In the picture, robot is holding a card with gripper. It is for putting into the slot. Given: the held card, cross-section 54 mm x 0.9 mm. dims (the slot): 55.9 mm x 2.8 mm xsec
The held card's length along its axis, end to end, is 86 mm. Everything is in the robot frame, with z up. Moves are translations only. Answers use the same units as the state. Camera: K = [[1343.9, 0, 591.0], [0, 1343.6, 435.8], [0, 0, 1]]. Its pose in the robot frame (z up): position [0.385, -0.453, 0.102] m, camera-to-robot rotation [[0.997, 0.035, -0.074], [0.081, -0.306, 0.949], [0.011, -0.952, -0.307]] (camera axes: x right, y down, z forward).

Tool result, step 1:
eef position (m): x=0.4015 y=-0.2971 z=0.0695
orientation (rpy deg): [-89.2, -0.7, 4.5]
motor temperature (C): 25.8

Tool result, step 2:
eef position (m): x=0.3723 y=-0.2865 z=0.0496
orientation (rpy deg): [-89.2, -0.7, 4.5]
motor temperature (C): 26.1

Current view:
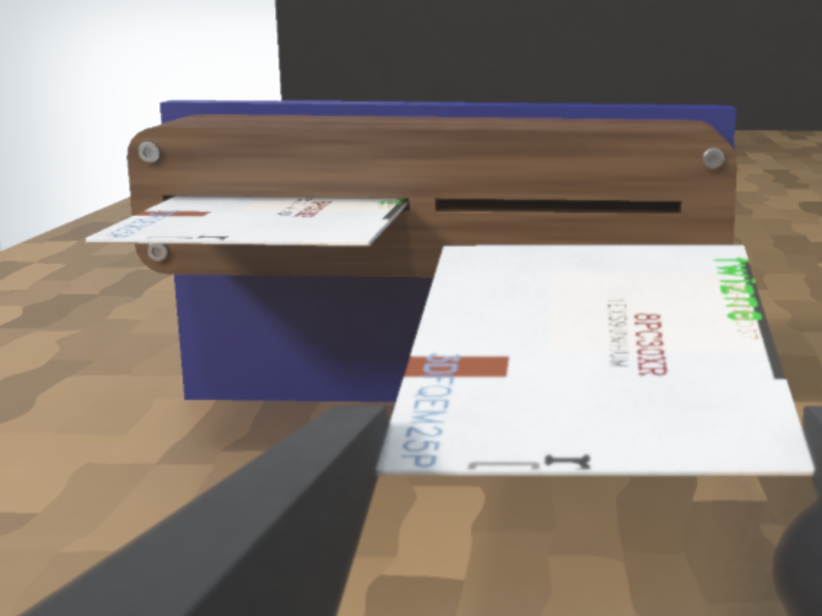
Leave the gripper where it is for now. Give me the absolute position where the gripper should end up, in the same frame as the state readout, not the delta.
x=0.3723 y=-0.2865 z=0.0496

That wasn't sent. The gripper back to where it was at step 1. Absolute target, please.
x=0.4015 y=-0.2971 z=0.0695
